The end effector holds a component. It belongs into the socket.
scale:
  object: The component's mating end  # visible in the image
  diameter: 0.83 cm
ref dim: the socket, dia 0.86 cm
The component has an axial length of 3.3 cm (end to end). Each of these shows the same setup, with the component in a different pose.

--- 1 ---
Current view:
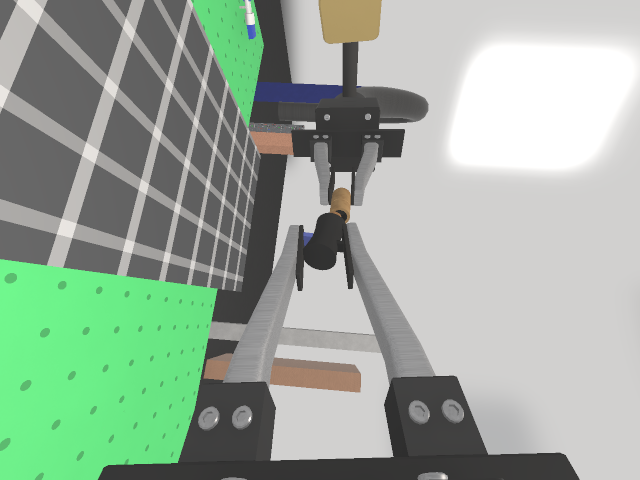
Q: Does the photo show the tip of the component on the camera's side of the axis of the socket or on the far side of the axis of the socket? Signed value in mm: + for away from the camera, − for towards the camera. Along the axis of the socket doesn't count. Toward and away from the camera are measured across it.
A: 0

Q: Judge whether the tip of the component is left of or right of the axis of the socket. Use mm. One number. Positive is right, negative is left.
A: -3

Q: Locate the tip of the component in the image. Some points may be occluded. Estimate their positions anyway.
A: (334, 217)

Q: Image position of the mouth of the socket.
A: (339, 216)

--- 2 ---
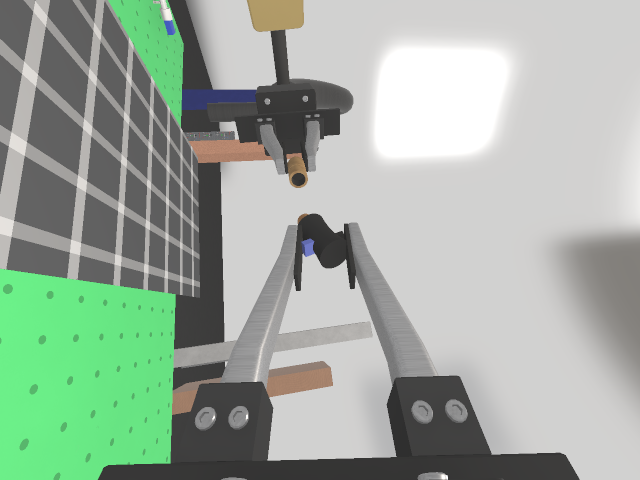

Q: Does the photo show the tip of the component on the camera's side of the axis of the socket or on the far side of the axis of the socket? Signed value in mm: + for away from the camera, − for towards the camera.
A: 10

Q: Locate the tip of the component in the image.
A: (303, 220)

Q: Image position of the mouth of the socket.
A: (298, 179)

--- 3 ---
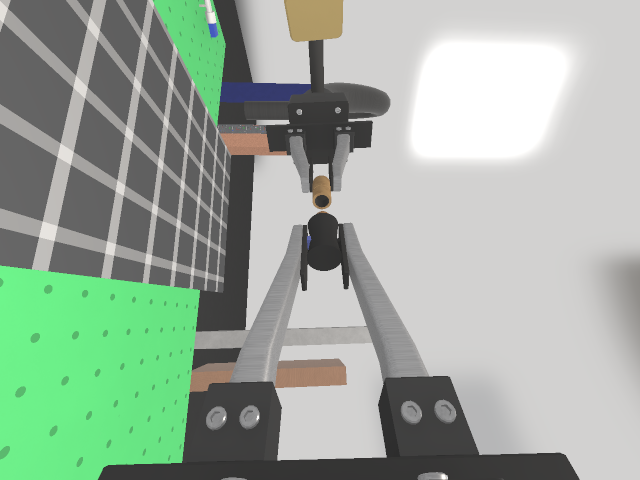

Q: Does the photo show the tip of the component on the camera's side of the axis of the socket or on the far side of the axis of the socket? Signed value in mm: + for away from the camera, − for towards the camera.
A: 0

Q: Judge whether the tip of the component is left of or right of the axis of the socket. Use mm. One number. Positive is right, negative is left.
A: 0

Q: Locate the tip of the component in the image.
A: (322, 217)

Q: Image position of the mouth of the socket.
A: (322, 201)

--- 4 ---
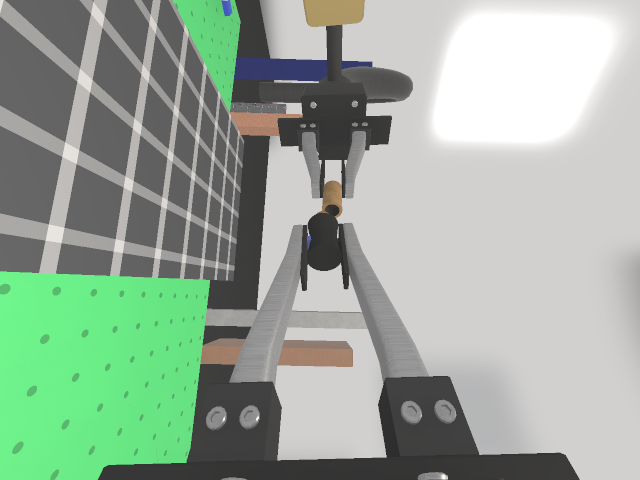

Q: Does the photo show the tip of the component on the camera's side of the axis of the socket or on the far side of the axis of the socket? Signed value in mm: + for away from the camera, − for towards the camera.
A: 0

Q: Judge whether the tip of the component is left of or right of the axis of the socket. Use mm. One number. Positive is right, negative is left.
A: -5

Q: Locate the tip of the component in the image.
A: (322, 217)

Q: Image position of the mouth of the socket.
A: (332, 210)

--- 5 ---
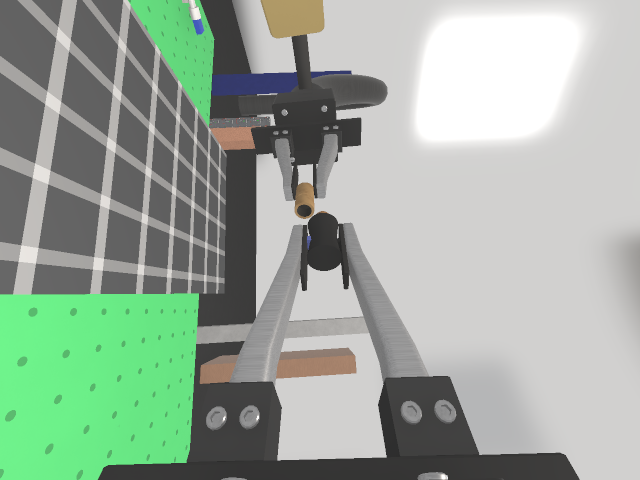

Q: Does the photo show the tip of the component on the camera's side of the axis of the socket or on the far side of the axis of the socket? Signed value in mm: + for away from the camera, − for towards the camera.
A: -2

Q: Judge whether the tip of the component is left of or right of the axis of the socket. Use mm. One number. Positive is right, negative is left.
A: 10

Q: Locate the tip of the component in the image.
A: (322, 217)

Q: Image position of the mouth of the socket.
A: (304, 210)

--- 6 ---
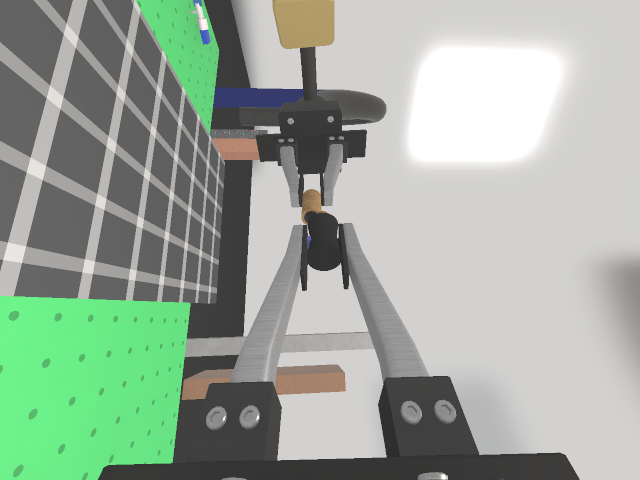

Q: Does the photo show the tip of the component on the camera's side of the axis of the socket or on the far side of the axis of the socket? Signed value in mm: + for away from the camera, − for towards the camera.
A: -2

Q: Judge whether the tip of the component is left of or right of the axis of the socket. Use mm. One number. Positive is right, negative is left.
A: 6

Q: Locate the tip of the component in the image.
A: (322, 217)

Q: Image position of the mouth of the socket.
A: (311, 217)

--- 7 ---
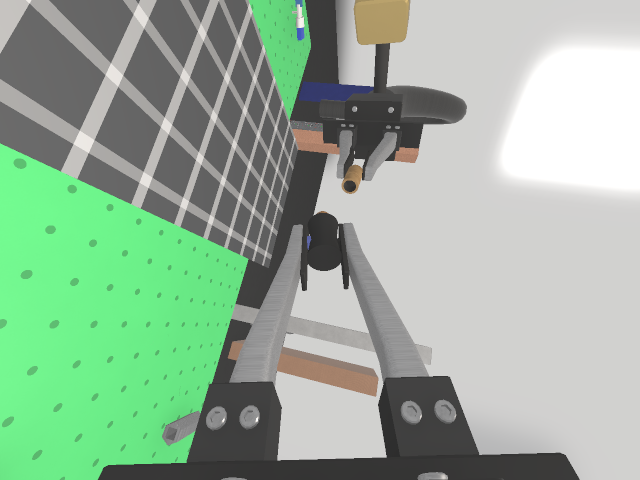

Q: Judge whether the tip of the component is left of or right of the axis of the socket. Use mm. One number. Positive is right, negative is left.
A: -8

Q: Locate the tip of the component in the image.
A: (322, 217)

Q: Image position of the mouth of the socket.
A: (349, 186)

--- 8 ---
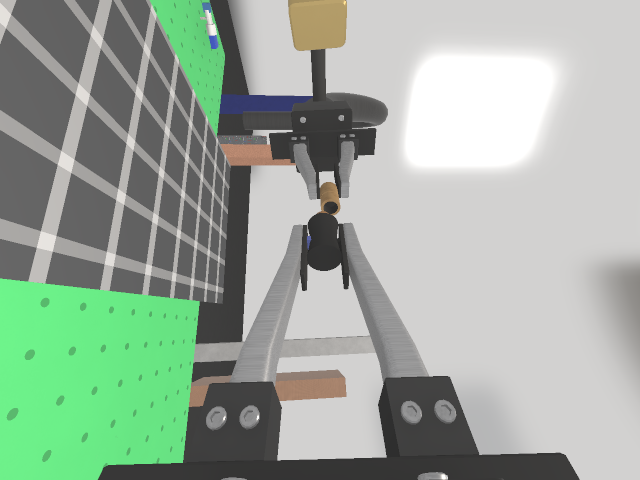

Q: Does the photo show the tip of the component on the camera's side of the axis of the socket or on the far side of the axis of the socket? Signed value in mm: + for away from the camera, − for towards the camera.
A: -1

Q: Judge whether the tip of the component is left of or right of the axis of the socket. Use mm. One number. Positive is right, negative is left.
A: -5

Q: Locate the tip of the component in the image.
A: (322, 217)

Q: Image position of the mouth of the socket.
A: (330, 207)
